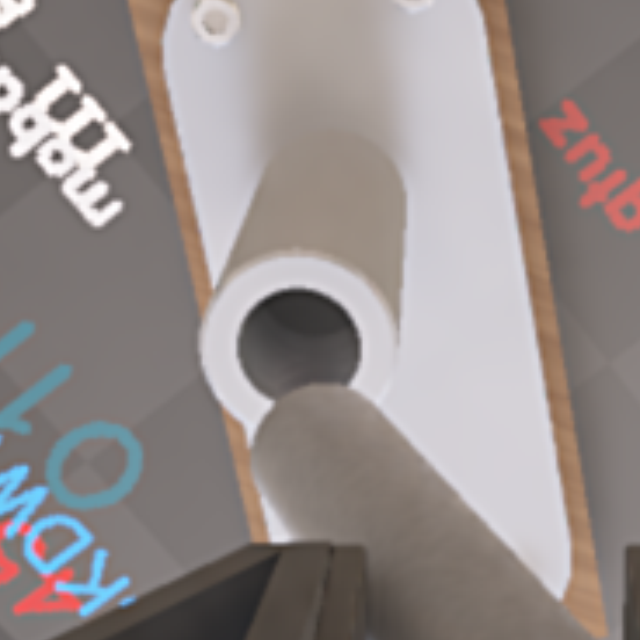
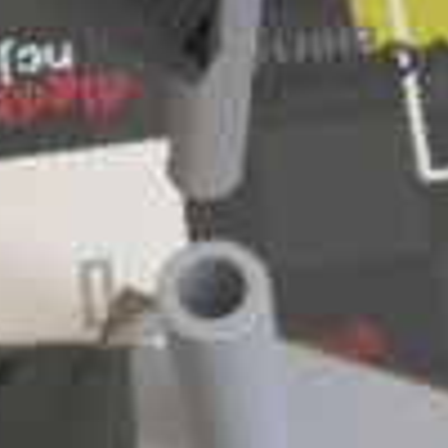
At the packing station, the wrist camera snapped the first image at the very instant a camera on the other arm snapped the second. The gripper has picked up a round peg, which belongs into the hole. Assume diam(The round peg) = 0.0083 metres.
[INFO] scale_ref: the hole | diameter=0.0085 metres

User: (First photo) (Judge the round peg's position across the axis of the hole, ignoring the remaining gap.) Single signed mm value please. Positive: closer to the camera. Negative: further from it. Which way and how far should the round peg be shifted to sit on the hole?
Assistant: -1.1
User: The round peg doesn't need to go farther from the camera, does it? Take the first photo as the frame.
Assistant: Yes, it does.
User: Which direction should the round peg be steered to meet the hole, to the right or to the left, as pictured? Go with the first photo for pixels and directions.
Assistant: It should be steered to the left.
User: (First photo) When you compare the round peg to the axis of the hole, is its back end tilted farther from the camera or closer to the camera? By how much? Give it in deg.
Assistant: closer, 4°
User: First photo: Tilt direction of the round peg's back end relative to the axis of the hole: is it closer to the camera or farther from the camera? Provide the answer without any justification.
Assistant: closer
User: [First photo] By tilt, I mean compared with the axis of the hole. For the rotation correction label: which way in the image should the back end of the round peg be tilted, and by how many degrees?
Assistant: Left, 17°
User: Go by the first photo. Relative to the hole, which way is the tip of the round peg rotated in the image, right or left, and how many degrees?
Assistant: Left, 17 degrees
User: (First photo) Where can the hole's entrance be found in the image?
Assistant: (299,348)
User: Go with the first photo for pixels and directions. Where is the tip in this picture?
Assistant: (321,453)
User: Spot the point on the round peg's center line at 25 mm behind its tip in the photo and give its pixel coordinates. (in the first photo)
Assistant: (455,622)
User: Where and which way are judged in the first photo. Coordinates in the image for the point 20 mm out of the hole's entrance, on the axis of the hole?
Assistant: (277,444)
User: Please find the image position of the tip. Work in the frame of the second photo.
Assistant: (203,171)
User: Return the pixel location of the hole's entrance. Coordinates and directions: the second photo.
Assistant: (212,288)
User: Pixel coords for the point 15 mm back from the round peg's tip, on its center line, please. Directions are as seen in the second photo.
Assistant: (213,72)
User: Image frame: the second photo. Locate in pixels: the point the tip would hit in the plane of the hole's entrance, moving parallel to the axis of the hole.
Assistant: (220,268)
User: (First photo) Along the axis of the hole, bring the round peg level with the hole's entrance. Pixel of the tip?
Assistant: (339,340)
